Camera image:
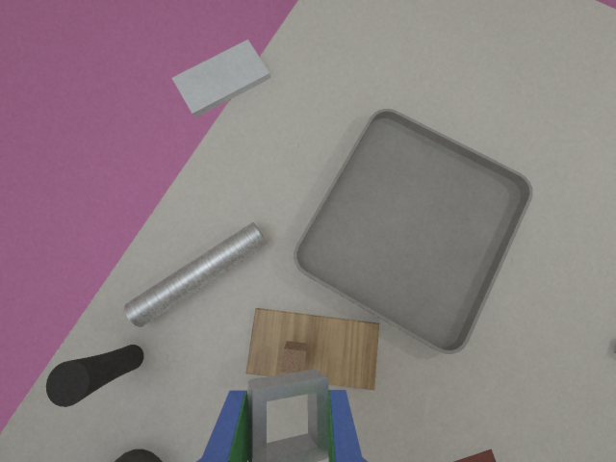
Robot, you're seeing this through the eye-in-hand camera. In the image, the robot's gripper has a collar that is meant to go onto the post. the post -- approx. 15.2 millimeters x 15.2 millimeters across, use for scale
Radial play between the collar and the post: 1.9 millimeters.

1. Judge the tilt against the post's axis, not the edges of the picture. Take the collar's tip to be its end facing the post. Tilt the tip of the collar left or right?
Right
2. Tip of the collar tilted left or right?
Left
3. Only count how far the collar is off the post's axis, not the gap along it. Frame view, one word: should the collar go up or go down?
down
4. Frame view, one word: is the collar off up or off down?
up
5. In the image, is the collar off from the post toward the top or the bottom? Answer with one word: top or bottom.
top
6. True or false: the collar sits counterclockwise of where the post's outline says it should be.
True.
